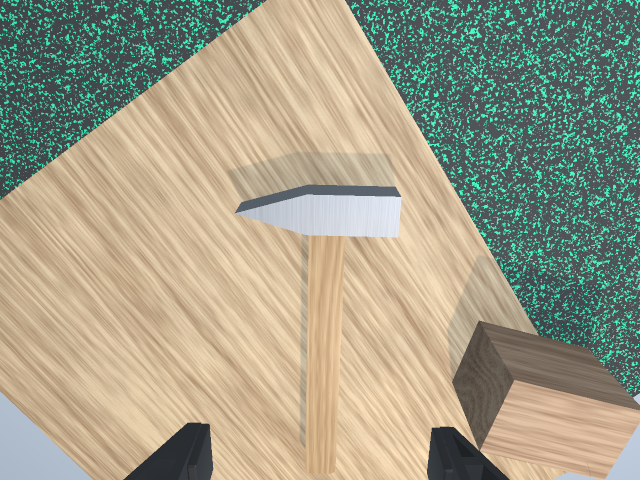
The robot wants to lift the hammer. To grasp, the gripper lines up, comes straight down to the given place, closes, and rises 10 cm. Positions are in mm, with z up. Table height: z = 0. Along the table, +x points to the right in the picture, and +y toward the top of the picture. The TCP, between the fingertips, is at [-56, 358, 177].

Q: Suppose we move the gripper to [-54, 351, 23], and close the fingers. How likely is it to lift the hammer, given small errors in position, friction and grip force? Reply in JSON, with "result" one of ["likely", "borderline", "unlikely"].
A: {"result": "unlikely"}

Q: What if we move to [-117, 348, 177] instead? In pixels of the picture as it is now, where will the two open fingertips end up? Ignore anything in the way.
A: [11, 469] and [222, 473]

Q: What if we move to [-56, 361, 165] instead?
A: [219, 410] and [422, 413]

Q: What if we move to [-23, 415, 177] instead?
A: [327, 264] and [581, 268]

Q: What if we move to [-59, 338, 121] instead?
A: [238, 383] and [390, 385]
